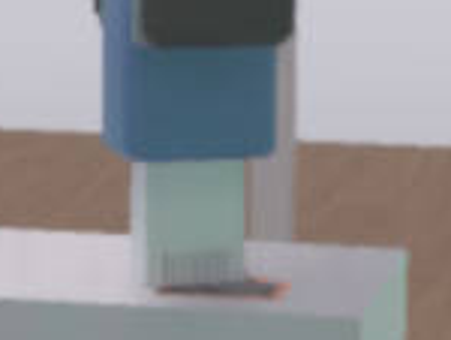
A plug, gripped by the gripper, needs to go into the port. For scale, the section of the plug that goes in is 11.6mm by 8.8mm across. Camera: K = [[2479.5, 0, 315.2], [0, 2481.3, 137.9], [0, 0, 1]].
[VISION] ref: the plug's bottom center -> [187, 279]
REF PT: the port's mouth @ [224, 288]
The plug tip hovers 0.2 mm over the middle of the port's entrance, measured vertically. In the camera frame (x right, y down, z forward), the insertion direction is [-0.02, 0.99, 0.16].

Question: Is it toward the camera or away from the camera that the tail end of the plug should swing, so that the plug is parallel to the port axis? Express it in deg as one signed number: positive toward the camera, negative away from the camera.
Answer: 0
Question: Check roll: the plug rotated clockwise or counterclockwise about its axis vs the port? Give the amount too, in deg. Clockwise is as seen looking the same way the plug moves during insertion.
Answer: Counterclockwise, 28°
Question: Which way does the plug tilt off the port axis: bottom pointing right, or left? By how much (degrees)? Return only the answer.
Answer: 0°
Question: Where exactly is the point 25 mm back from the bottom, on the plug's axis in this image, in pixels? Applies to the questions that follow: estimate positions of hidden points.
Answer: [189, 63]
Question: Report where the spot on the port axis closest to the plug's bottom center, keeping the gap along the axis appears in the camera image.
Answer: [224, 287]
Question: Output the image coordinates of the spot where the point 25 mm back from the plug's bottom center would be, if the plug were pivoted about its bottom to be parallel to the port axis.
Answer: [189, 63]
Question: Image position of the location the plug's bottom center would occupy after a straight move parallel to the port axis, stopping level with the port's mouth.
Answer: [187, 280]
